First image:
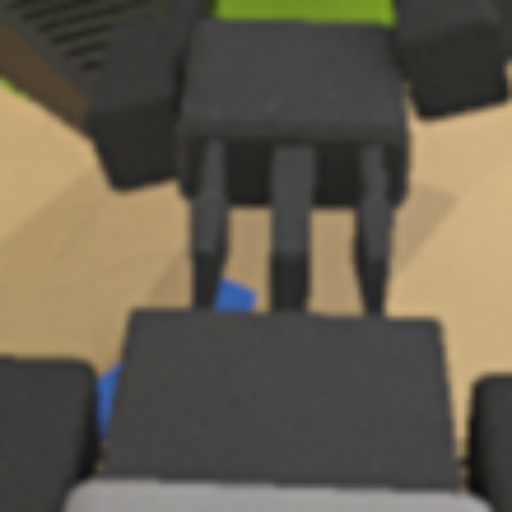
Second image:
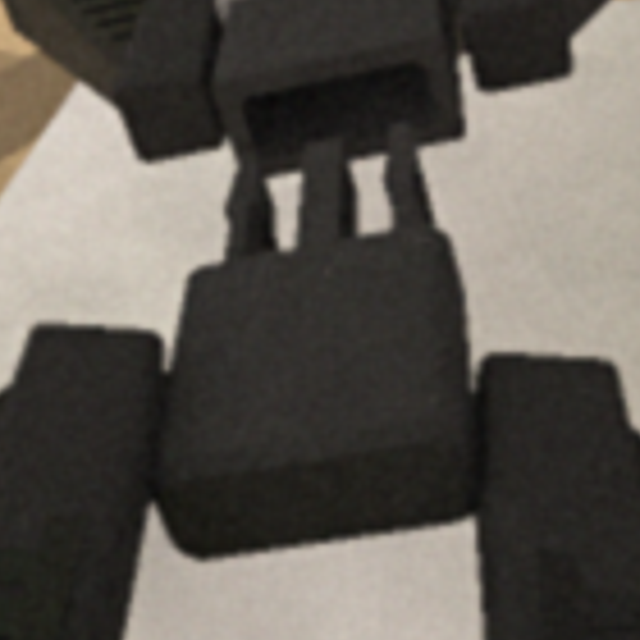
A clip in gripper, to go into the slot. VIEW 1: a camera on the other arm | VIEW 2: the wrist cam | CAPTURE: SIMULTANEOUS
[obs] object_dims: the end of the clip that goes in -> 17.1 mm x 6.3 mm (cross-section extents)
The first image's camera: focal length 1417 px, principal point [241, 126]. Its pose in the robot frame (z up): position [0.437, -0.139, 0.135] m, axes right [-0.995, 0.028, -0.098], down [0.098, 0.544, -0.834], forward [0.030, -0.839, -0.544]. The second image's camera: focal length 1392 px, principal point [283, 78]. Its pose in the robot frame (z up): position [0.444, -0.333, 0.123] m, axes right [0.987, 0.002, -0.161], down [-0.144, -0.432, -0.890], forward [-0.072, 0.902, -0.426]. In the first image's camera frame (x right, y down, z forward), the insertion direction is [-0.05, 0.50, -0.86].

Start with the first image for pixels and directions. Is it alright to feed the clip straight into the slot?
Yes. It's lined up and straight, so push it straight in.

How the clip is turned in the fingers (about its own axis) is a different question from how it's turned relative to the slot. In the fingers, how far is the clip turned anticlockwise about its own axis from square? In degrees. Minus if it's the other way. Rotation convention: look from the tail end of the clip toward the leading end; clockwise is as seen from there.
+17
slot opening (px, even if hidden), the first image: [283, 375]
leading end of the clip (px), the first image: [289, 286]
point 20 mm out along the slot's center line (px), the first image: [288, 221]
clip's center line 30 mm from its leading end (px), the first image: [294, 101]
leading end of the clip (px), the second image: [332, 167]
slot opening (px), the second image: [339, 111]
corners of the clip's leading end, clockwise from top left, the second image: [239, 154], [409, 120], [425, 179], [258, 211]
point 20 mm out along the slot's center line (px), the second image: [332, 234]
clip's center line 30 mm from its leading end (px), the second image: [318, 400]
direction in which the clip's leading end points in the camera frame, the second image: [0.06, -0.49, 0.87]
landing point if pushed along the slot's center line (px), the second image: [335, 108]
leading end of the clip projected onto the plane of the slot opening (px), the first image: [287, 371]
